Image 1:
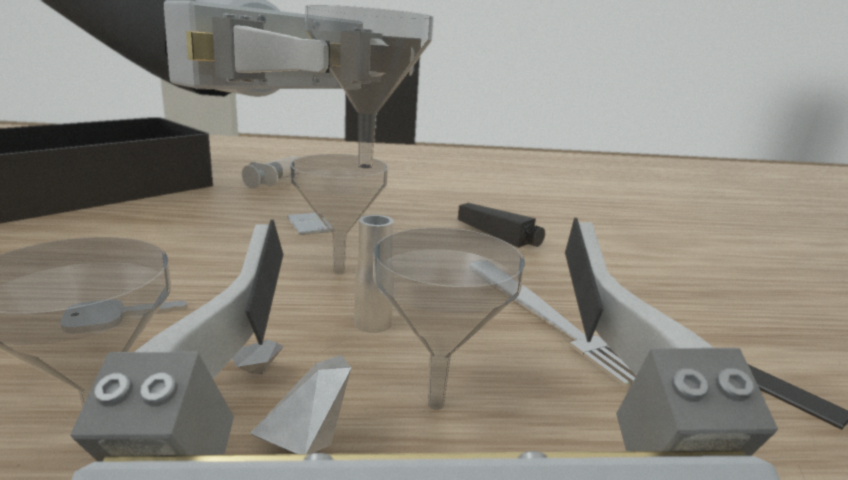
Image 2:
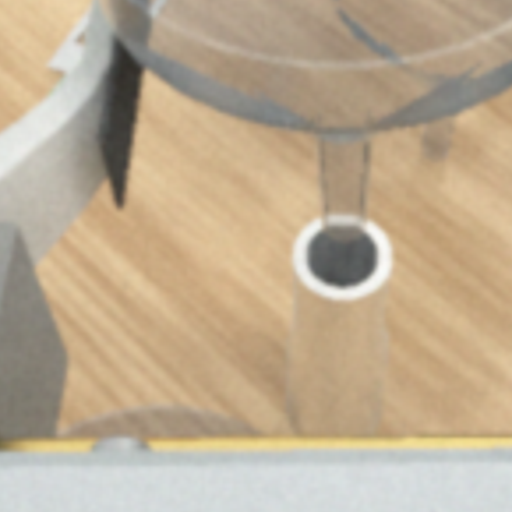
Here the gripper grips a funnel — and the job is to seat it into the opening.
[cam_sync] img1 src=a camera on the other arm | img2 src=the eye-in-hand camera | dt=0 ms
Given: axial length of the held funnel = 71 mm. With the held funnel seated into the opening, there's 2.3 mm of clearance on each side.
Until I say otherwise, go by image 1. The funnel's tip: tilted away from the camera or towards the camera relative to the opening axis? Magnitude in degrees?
towards, 2°
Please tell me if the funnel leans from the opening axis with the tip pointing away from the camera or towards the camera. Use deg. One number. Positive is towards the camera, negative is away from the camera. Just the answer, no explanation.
2
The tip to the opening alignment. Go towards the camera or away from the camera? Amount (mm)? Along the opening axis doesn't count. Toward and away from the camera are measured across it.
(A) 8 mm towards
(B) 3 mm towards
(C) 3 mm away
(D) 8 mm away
A
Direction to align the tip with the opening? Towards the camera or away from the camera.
towards
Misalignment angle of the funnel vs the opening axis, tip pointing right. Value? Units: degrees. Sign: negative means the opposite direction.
-1
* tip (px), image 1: (365, 166)
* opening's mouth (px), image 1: (376, 220)
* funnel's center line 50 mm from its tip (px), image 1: (368, 60)
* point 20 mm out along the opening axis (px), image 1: (377, 181)
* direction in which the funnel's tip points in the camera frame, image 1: [-0.07, 0.94, 0.33]
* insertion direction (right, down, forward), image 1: [-0.07, 0.93, 0.37]
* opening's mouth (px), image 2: (342, 255)
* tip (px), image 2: (344, 221)
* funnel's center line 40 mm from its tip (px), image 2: (343, 53)
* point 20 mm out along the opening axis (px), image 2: (346, 188)
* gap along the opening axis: 25 mm
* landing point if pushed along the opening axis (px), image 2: (339, 305)
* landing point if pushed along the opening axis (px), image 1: (364, 214)
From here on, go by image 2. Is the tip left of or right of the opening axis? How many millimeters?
0 mm
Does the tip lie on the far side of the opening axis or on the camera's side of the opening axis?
camera's side
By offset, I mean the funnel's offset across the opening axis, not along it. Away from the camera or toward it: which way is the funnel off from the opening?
toward
